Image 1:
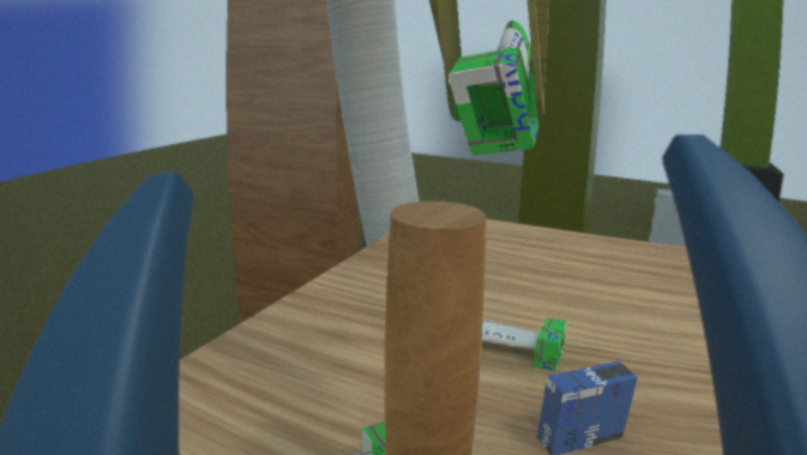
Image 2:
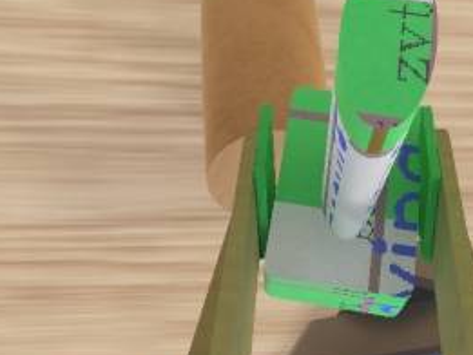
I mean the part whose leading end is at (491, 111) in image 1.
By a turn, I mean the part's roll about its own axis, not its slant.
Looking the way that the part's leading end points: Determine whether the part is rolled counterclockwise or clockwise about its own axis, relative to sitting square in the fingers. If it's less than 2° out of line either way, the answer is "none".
clockwise
